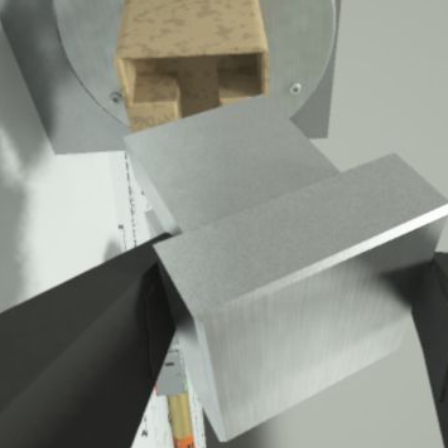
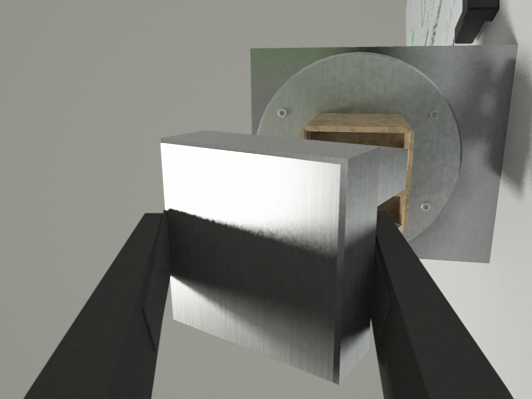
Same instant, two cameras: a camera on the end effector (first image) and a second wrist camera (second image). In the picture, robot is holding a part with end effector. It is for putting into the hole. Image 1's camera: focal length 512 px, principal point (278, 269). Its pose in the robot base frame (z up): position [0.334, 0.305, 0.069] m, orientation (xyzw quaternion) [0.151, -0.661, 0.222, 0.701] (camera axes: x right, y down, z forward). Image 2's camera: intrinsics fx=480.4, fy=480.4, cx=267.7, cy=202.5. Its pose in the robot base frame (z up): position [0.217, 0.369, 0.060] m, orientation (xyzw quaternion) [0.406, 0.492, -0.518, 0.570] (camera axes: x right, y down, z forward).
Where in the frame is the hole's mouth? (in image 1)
(200, 117)
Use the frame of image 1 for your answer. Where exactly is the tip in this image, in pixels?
(202, 170)
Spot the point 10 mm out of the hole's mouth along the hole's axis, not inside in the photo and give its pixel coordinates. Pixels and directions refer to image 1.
(200, 139)
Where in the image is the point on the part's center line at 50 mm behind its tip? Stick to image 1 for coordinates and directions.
(307, 314)
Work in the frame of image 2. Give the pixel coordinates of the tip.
(351, 197)
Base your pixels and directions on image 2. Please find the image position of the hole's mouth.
(354, 181)
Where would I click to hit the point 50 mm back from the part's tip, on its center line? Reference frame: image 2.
(259, 246)
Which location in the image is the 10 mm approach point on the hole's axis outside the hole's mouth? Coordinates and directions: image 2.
(353, 188)
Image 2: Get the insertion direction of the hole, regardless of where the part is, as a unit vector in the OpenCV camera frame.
[0.19, -0.28, 0.94]
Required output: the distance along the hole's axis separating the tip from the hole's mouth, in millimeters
22.4 mm
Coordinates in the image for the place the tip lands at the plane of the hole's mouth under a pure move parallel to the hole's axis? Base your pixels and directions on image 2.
(353, 180)
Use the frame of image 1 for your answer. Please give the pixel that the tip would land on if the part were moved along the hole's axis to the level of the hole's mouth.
(200, 118)
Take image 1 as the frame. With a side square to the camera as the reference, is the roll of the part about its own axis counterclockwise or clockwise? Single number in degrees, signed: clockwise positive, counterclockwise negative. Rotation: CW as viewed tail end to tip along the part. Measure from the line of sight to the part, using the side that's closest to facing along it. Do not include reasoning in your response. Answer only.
+22
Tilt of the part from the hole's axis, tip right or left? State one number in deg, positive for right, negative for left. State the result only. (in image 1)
-23
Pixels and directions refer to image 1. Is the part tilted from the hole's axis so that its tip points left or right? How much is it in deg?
left, 23 degrees
